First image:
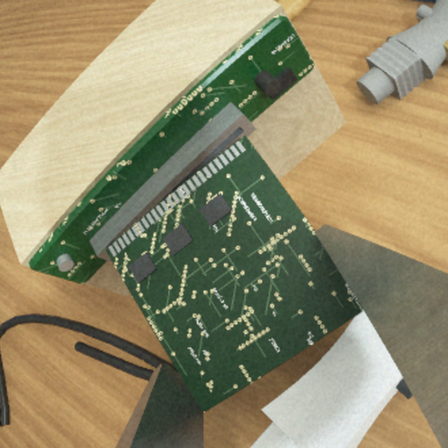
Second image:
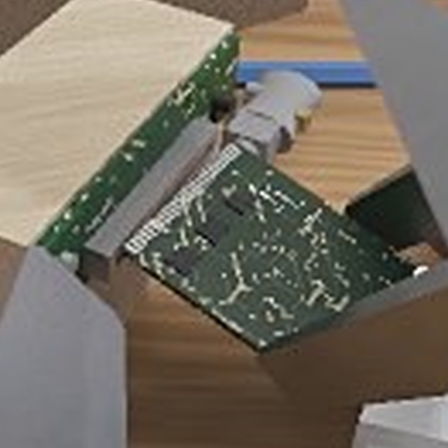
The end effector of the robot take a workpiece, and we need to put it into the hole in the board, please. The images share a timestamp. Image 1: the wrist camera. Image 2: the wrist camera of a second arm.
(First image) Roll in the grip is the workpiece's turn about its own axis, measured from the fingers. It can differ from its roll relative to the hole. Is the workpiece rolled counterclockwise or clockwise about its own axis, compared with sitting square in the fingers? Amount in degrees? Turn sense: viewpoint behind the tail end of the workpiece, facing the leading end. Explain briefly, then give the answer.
Across its leading end, its midline runs from [108, 247] to [243, 137]
Square in the fingers, that would run from [107, 247] to [243, 137]
So it's rolled about 1° counterclockwise
=> counterclockwise, 1°

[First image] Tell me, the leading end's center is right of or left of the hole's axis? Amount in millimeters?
left, 0.9 mm

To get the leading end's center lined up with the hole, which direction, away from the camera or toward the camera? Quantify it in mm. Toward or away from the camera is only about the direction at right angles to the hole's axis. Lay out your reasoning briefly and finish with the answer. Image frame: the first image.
The first image: leading end at [171, 193], hole at [173, 192]
The second image: leading end at [179, 191], hole at [168, 199]
Let g be the gap along the axis, d the offset away from the first image's camera, and s the offset to the right in the first image
s ≈ -0.9 mm
In the first image it looks 0.0 mm out along the axis: 0.77 g + 0.64 d = 0.0
In the second image it looks -2.6 mm across the axis (down is positive): 0.89 d - 0.45 s = -2.6
Solving: g = 2.8 mm, d = -3.4 mm
=> away, 3.4 mm

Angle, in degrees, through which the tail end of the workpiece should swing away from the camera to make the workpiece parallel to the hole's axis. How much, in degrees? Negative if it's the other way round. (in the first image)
-16
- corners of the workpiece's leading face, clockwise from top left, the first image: [106, 247], [242, 136], [244, 138], [109, 248]
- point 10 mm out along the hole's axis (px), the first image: [188, 213]
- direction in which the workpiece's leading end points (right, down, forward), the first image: [-0.53, -0.84, 0.12]
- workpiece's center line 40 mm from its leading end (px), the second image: [312, 283]
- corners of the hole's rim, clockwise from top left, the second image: [214, 139], [213, 147], [115, 267], [115, 259]
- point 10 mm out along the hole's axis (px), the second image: [204, 211]
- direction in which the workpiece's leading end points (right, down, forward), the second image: [-0.80, -0.56, 0.22]
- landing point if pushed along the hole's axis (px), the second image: [169, 188]
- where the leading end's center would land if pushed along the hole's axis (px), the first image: [167, 187]
